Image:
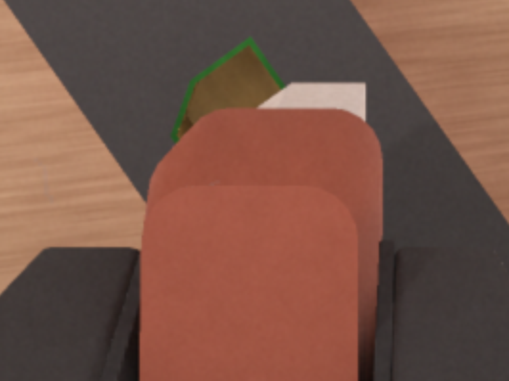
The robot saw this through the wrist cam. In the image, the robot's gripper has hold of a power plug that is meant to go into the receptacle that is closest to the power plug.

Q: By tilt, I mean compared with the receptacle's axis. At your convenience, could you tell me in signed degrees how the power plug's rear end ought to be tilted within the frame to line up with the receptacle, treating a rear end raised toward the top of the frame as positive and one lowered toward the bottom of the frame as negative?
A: +4°
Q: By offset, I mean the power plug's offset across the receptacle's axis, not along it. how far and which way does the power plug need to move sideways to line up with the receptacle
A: 4 mm left
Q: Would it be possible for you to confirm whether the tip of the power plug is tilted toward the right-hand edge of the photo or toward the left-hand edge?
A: It is tilted toward the right-hand edge.
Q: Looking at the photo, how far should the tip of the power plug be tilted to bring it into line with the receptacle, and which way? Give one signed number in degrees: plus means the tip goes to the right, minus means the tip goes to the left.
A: -7°
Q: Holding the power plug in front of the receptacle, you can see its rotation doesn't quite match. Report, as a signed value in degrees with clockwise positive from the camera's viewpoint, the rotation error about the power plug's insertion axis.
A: +36 degrees
